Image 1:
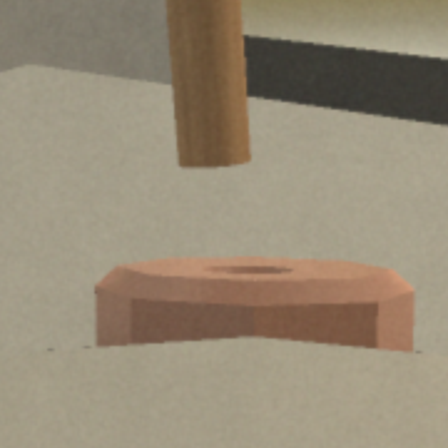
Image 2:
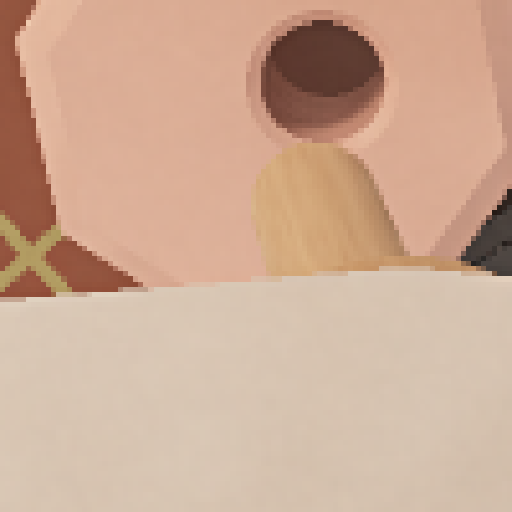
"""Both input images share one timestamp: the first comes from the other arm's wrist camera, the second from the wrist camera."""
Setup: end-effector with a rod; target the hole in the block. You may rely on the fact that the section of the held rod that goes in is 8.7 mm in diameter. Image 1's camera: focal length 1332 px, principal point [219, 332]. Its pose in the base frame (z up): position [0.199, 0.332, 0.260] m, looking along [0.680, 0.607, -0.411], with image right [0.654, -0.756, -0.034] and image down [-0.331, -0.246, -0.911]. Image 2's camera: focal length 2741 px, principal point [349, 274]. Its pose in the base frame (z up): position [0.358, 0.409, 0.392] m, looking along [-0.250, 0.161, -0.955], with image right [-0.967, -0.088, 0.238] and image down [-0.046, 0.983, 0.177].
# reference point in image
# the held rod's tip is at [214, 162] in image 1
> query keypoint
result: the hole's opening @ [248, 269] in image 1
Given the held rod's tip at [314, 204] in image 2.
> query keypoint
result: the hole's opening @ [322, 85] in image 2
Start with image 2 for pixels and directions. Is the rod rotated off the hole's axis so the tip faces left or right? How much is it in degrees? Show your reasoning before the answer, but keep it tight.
Tip at [314, 204]
10 mm back along its center line: [331, 248]
If it were straight, that would be at [309, 248]
The difference has a component of 21.9 px right
At about 15.53 px/mm, that's 21.9 / 15.53 = 1.4 mm
Its back end leans asin(1.4 / 10) = 8° that way, so its tip points left
Final answer: left, 8 degrees
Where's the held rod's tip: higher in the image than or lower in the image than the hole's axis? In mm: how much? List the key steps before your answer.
Tip at [314, 204], hole at [322, 85]
Gap along the axis ≈ 12.5 mm
Pushed straight in, it lands at [320, 154]
Its miss has a component of 69.1 px down in the image
Scale that way ≈ 13.48 px/mm
Offset = 69.1 / 13.48 = 5.1 mm
Final answer: lower, 5.1 mm
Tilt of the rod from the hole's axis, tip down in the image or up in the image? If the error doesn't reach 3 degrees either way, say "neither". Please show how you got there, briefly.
Tip at [314, 204]
10 mm back along its center line: [331, 248]
If it were straight, that would be at [309, 248]
The difference has a component of 0.2 px down in the image
At about 14.82 px/mm, that's 0.2 / 14.82 = 0.0 mm
Its back end leans asin(0.0 / 10) = 0° that way
Final answer: neither
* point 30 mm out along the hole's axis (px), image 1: [251, 10]
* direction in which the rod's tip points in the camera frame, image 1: [0.07, 0.97, 0.25]
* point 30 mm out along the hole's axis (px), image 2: [307, 205]
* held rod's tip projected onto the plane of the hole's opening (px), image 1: [213, 267]
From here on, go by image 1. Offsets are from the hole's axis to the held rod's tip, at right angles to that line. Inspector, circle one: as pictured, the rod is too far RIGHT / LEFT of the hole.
Left
